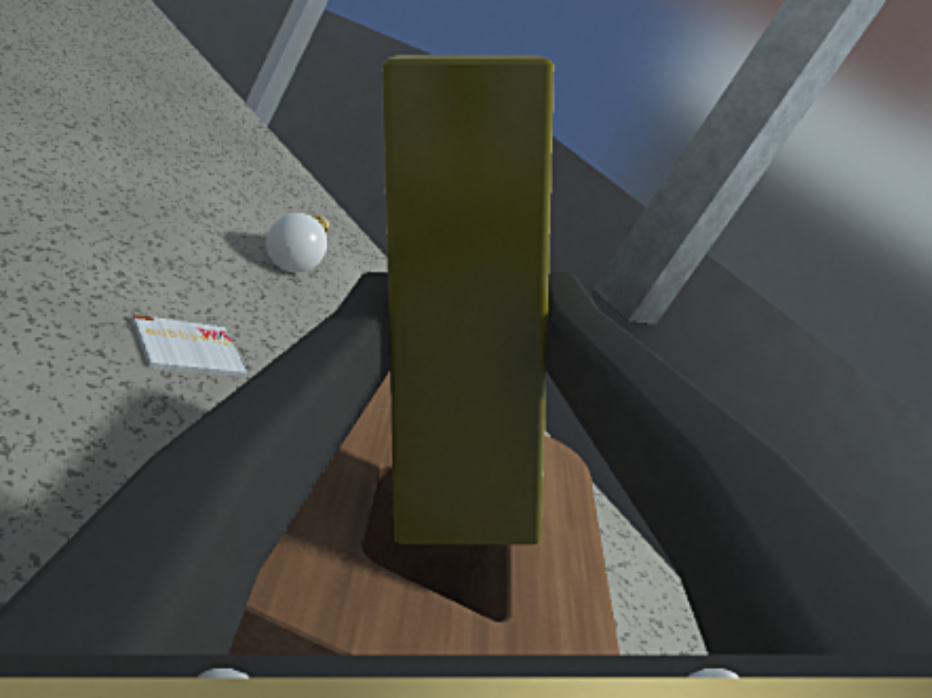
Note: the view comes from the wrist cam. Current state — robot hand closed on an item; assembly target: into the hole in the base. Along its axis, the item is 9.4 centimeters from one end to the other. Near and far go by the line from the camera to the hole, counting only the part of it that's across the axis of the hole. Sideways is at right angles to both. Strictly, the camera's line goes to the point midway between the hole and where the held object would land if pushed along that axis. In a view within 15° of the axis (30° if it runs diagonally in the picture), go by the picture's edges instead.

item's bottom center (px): (468, 507)
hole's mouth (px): (441, 536)
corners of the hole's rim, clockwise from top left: (384, 459), (508, 521), (508, 625), (361, 554)
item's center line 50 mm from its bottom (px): (468, 284)
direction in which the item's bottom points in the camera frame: [0.00, 0.96, 0.26]
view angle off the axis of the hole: 56°
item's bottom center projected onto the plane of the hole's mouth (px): (446, 538)
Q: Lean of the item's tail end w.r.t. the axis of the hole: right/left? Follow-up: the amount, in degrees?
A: left, 30°
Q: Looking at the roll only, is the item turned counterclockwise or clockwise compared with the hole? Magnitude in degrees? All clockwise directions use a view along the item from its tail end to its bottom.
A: counterclockwise, 1°
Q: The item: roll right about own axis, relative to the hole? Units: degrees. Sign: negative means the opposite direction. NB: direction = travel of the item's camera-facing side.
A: 1
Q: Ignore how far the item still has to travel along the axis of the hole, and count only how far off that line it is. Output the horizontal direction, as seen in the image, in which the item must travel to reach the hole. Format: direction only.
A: left
